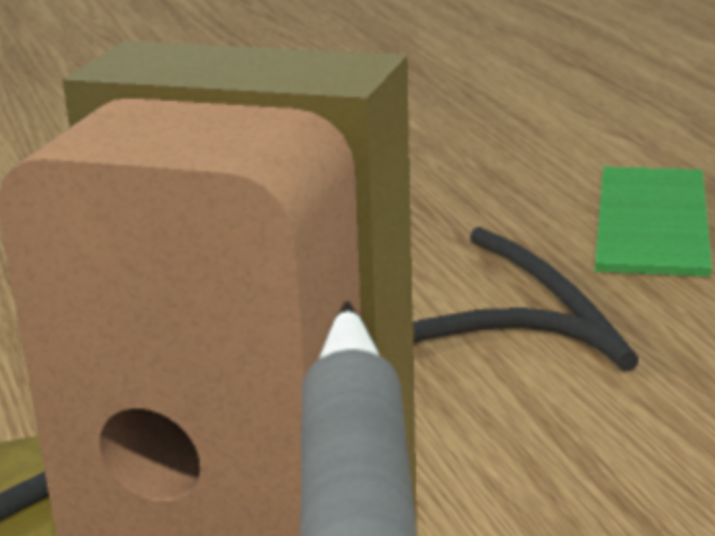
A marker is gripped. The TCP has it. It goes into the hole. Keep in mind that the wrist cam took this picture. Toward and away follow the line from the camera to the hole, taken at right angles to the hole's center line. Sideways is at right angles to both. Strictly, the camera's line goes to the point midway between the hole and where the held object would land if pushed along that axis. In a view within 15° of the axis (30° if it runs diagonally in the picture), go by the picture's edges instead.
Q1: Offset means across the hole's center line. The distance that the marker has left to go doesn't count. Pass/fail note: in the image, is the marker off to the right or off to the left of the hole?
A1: Off to the right
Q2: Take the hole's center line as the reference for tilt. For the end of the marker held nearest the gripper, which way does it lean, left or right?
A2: right
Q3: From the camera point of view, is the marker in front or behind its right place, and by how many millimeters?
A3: In front, 48 mm
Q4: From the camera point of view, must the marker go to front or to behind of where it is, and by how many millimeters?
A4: To behind, 48 mm
